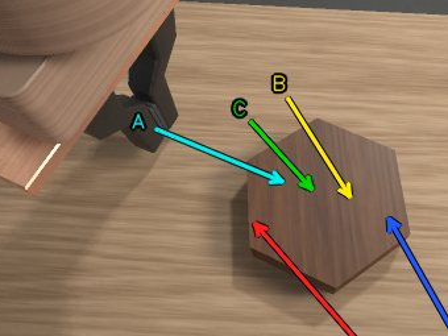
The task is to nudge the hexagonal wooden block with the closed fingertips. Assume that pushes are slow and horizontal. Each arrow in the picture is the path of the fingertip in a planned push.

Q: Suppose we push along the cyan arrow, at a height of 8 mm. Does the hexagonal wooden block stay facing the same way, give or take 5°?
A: Yes
